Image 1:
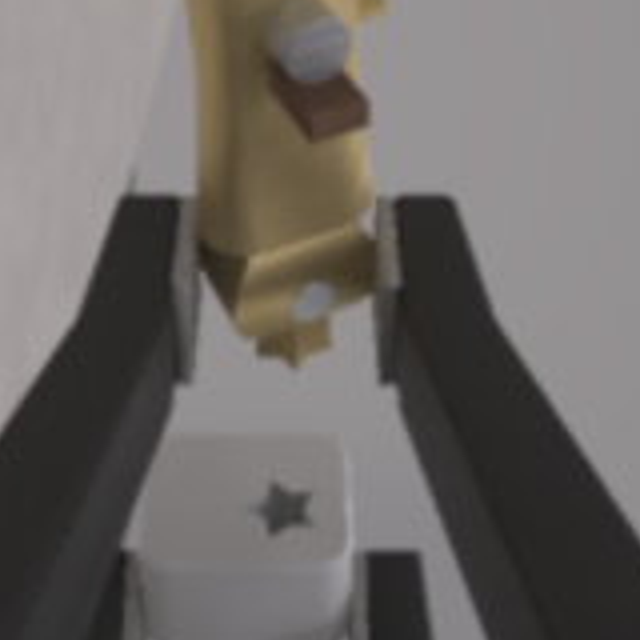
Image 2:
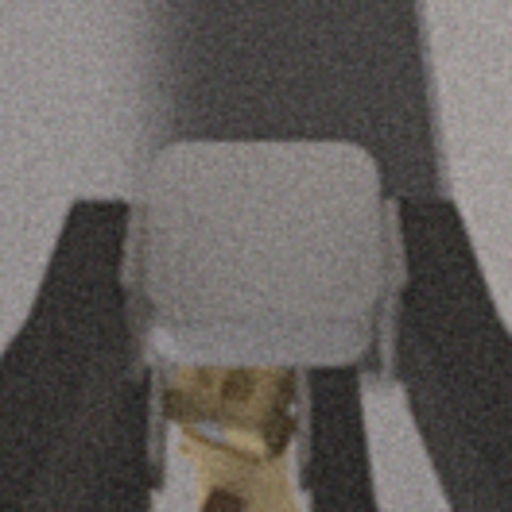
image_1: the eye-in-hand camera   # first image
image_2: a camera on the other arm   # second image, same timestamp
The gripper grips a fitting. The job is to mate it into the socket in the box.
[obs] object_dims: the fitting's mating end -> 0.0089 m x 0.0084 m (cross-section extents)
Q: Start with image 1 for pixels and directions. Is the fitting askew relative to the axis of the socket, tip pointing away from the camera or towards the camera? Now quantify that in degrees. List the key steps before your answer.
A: Tip at [292, 344]
30 mm back along its center line: [281, 147]
If it were straight, that would be at [294, 132]
The difference has a component of 14.4 px towards the camera
At about 5.2 px/mm, that's 14.4 / 5.2 = 2.8 mm
Its tail end leans asin(2.8 / 30) = 5° that way, so its tip points away from the camera
So: Away, 5 degrees

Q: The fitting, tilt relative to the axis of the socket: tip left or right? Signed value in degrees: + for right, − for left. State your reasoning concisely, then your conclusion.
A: Tip at [292, 344]
30 mm back along its center line: [281, 147]
If it were straight, that would be at [294, 132]
The difference has a component of 12.7 px left
At about 9.44 px/mm, that's 12.7 / 9.44 = 1.3 mm
Its tail end leans asin(1.3 / 30) = 2° that way, so its tip points right
So: 2

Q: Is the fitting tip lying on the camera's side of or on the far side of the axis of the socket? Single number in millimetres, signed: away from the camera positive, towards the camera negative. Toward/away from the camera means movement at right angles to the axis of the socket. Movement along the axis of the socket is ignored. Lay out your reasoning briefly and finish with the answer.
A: Image 1: tip at [292, 344], socket at [282, 508]
Image 2: tip at [223, 355], socket at [226, 298]
Let g be the gap along the axis, d the offset away from image 1's camera, and s the offset to the right in image 1
s ≈ 1.1 mm
In image 1 it looks 18.5 mm out along the axis: 0.66 g + 0.75 d = 18.5
In image 2 it looks 8.2 mm out along the axis: 0.4 g - 0.92 d - 0.07 s = 8.2
Solving: g = 25.6 mm, d = 2.1 mm
So: 2.1

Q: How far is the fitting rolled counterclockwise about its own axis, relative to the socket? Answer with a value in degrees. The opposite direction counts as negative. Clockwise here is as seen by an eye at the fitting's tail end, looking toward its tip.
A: 24
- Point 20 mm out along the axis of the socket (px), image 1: [283, 392]
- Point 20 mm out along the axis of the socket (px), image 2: [230, 355]
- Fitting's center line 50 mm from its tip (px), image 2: [243, 482]
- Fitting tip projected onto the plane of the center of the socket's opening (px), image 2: [218, 282]
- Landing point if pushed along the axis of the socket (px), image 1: [291, 495]
